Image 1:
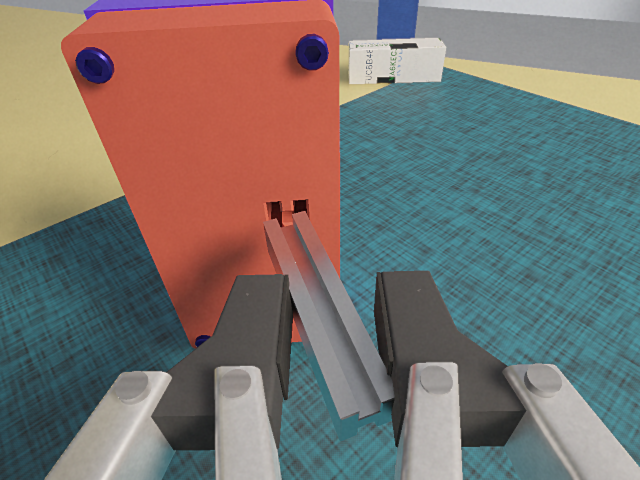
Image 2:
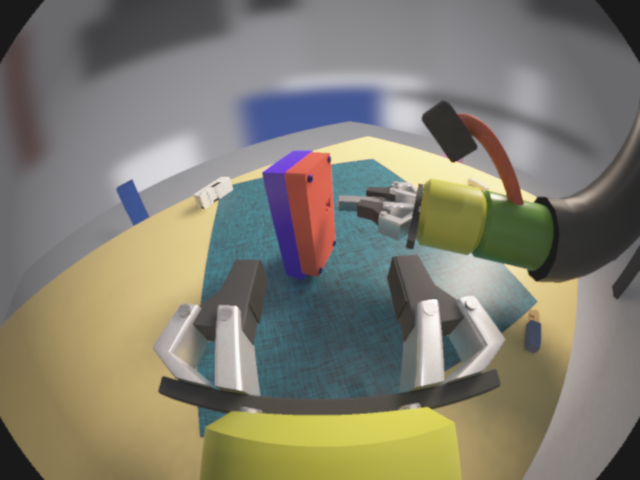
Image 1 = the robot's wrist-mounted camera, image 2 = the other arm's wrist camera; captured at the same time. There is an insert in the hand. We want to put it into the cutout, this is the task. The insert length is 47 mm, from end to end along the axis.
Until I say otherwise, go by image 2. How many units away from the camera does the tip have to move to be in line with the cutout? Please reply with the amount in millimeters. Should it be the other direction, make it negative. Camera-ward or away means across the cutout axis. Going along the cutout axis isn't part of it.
+2.5
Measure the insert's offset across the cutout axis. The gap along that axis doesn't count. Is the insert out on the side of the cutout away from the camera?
No
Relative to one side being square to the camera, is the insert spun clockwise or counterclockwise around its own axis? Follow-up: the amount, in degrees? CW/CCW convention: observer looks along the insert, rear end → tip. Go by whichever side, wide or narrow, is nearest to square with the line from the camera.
Can't tell exactly from this view: somewhere between 25.0 degrees counterclockwise and 67.0 degrees counterclockwise. I'd look again from closer, or from another side.
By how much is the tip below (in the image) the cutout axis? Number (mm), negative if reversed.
-3.5
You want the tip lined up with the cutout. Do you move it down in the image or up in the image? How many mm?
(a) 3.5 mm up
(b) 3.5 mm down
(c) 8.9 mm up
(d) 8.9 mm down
b
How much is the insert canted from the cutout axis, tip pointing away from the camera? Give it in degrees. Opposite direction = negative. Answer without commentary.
-15.6
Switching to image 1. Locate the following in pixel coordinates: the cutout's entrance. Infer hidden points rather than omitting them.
(287,218)
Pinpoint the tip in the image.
(285,231)
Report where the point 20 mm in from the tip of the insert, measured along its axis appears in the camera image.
(313,294)
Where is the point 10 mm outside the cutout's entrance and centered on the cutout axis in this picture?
(288,243)
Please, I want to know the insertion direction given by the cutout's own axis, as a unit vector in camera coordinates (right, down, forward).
[-0.07, -0.67, 0.74]
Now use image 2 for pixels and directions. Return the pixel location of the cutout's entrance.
(328,205)
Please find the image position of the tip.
(338,203)
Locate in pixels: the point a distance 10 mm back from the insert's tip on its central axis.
(349,203)
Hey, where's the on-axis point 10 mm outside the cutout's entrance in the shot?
(338,206)
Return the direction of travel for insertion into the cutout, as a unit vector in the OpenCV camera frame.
[-0.93, -0.17, 0.33]
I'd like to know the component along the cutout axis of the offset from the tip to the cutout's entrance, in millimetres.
10.3
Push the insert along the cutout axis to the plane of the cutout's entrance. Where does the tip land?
(327,201)
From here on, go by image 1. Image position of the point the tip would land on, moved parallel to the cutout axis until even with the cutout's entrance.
(285,205)
